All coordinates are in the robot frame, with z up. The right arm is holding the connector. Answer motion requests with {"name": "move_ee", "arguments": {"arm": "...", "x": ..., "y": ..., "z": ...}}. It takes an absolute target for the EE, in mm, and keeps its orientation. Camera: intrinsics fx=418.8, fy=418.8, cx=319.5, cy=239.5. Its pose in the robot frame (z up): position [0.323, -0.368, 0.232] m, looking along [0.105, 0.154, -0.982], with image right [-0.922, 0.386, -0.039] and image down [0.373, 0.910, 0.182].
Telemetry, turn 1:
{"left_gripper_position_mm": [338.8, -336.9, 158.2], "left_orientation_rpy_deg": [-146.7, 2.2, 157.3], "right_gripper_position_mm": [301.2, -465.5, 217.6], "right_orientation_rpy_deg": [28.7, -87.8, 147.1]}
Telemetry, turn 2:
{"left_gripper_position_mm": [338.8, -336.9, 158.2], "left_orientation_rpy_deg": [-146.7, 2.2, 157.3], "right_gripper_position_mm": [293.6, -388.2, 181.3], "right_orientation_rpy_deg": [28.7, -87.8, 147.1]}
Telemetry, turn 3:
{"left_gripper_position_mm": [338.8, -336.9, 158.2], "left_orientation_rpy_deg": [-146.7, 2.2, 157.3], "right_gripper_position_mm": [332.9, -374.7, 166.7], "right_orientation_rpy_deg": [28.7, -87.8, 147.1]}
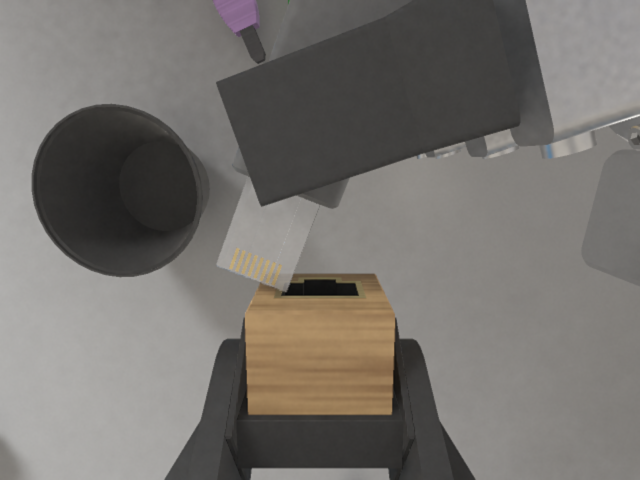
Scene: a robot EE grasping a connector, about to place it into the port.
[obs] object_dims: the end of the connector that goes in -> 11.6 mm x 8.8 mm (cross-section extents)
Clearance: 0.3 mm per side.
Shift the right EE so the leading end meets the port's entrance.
{"name": "move_ee", "arguments": {"arm": "right", "x": 324.1, "y": -368.2, "z": 165.9}}
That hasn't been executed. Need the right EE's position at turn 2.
[293.6, -388.2, 181.3]
